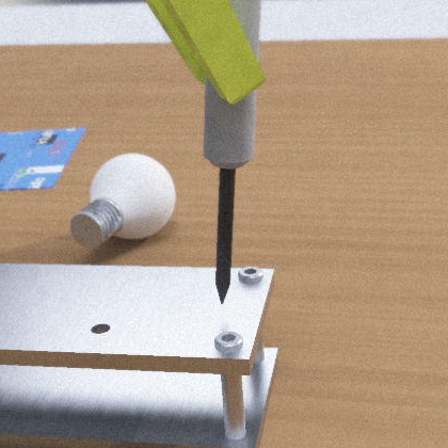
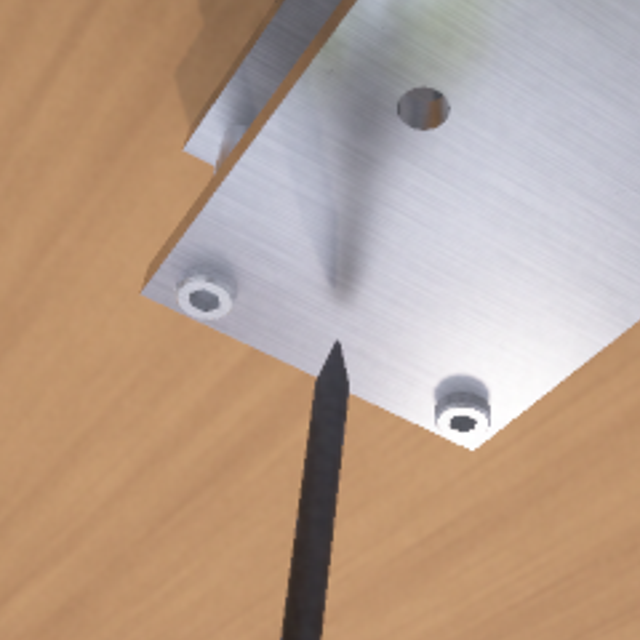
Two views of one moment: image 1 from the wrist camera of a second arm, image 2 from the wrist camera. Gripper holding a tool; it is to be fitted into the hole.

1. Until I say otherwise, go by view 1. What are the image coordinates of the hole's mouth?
(100, 328)
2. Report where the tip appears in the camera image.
(222, 303)
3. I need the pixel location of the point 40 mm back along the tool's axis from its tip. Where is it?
(228, 145)
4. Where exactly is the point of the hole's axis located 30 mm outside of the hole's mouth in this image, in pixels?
(83, 214)
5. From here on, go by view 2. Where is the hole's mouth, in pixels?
(423, 109)
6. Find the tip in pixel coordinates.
(337, 341)
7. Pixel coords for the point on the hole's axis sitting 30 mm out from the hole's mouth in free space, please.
(406, 360)
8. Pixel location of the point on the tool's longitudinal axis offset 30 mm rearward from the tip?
(304, 610)
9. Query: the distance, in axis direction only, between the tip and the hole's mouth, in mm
2.9 mm
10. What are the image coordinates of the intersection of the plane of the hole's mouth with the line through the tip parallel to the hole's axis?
(340, 322)
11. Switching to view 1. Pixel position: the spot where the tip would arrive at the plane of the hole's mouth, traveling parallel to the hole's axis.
(222, 314)
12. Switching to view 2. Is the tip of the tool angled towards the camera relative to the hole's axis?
yes
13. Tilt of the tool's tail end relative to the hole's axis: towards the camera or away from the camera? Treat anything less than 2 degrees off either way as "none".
away
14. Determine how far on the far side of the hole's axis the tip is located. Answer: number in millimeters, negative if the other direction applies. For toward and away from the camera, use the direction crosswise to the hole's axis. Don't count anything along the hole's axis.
29.2
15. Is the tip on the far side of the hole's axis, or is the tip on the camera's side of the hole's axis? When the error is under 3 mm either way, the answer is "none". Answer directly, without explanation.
far side
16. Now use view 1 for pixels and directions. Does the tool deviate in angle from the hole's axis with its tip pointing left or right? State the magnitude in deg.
left, 6 degrees
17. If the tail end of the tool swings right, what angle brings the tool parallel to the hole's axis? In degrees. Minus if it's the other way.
-6
